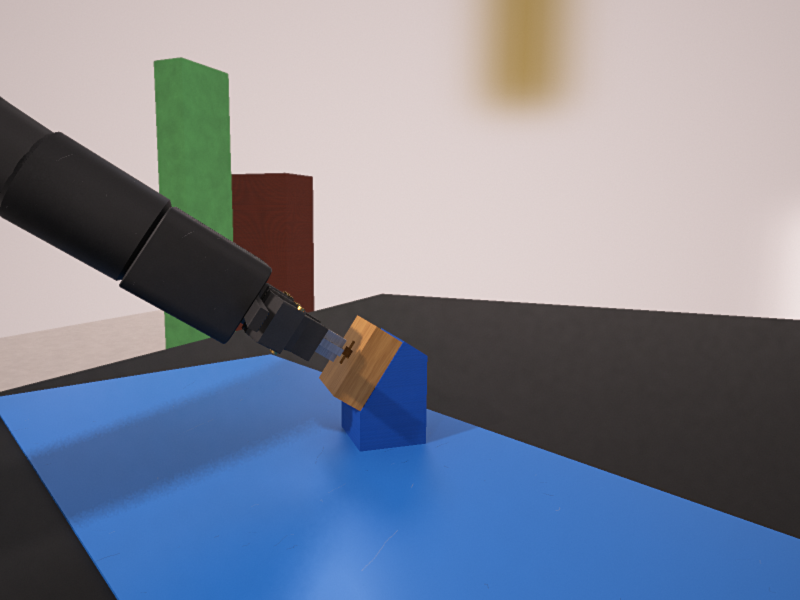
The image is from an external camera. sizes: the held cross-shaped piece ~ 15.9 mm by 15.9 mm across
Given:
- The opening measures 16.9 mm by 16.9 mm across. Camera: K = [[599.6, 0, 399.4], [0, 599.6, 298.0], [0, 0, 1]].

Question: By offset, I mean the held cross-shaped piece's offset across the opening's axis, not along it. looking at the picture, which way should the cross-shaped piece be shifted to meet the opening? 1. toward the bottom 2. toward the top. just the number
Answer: 2
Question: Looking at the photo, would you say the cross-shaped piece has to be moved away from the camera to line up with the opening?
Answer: Yes
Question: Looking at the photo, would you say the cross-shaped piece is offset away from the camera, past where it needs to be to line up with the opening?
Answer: No
